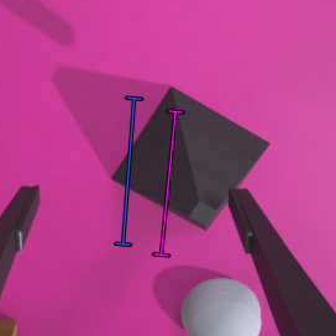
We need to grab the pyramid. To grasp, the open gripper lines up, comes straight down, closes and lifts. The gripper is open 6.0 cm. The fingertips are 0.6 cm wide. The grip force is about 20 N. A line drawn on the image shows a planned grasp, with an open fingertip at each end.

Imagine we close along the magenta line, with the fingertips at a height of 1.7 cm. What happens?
It slips out of the fingers as they lift.
